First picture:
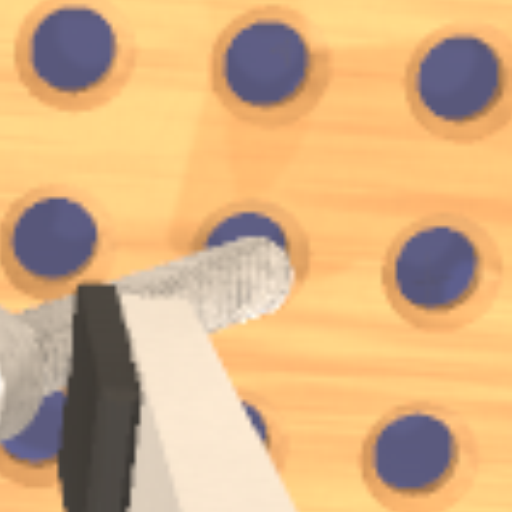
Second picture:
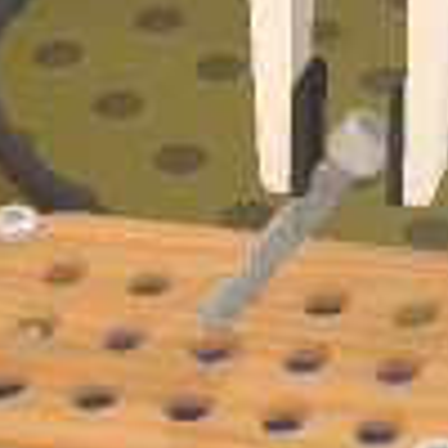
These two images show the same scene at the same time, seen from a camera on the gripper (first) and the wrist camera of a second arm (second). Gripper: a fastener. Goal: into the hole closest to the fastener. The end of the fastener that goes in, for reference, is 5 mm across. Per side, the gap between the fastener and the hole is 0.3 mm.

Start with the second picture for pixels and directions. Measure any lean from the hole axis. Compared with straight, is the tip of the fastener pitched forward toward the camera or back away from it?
The tip is pitched back away from the camera.
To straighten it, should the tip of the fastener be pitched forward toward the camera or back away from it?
The tip should be pitched forward toward the camera.
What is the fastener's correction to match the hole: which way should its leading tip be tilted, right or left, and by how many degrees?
Right, 34 degrees
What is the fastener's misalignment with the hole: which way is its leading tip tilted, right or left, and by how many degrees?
Left, 34 degrees
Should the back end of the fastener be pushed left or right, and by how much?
Left, 34°
